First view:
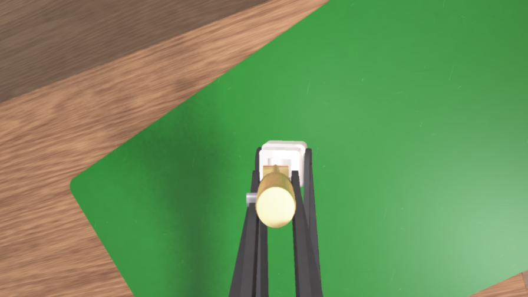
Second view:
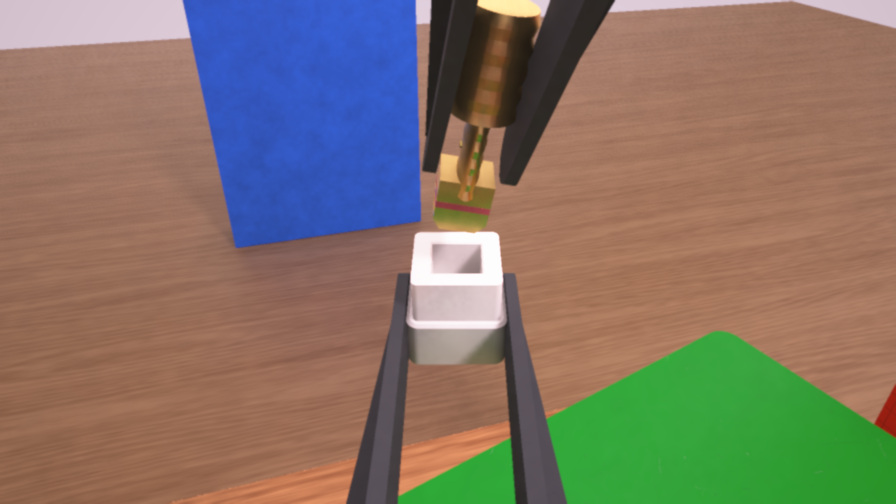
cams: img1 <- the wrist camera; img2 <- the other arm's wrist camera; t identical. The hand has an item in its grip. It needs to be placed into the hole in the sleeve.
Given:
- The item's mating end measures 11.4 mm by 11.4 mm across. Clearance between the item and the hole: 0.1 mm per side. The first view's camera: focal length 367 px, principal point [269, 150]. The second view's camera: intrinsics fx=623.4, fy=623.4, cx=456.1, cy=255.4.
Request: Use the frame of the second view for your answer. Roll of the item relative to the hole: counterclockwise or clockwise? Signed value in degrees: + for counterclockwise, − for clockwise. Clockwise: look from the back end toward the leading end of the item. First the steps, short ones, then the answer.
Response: Across its leading end, its midline runs from [438, 218] to [473, 223]
Matched to the hole, that would run from [438, 218] to [473, 223]
So it's rolled about 0°
=> 0
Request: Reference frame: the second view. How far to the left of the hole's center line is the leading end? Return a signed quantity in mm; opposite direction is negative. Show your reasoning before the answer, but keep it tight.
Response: Leading end at [456, 221], hole at [456, 257]
Gap along the axis ≈ 10.0 mm
Pushed straight in, it lands at [456, 257]
Its miss has a component of 0.1 px left
Scale that way ≈ 4.33 px/mm
Offset = 0.1 / 4.33 = 0.0 mm
=> 0.0
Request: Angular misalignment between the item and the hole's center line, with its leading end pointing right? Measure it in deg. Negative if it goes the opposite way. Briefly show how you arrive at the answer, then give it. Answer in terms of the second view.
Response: Leading end at [456, 221]
30 mm back along its center line: [484, 93]
If it were straight, that would be at [456, 90]
The difference has a component of 28.1 px right
At about 5.19 px/mm, that's 28.1 / 5.19 = 5.4 mm
Its back end leans asin(5.4 / 30) = 10° that way, so its leading end points left
=> -10
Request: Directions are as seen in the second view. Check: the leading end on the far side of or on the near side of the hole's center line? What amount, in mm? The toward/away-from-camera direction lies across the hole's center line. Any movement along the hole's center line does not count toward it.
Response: 0.0 mm
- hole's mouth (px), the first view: [279, 170]
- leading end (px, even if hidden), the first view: [275, 175]
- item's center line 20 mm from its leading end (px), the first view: [275, 186]
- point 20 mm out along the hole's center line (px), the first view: [271, 180]
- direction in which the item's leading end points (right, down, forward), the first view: [0.02, -0.18, 0.98]
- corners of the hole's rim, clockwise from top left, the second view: [432, 242], [481, 242], [482, 272], [430, 272]
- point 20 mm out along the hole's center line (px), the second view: [456, 181]
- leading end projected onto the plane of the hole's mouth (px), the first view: [279, 170]
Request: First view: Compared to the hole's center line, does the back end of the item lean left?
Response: no
